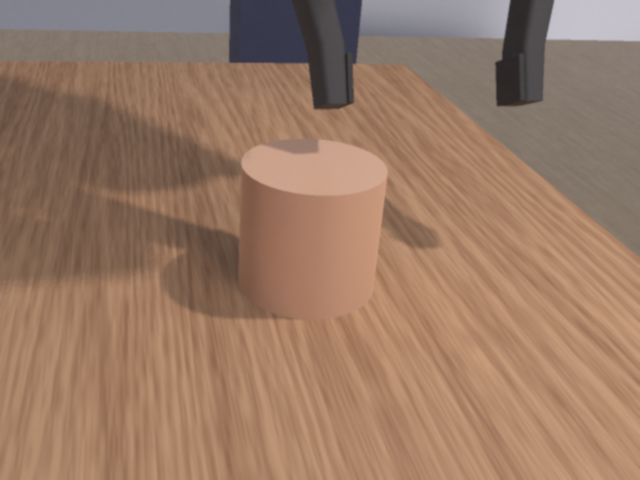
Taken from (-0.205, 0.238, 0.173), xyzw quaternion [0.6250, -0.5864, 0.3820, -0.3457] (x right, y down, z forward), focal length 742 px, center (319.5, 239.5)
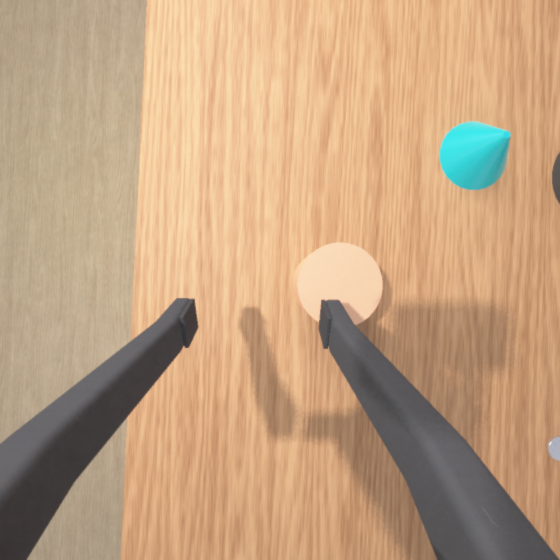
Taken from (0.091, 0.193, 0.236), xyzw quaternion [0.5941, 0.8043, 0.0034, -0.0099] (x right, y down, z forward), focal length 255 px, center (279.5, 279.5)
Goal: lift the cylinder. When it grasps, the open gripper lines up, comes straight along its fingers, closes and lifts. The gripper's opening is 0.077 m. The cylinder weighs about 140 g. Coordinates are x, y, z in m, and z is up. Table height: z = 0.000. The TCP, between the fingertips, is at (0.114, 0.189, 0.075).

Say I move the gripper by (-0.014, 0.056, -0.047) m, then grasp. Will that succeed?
Yes.

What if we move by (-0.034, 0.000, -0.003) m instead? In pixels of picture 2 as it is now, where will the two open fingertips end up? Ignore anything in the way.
(214, 261) and (334, 262)

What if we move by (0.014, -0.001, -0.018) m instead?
(197, 329) and (308, 330)
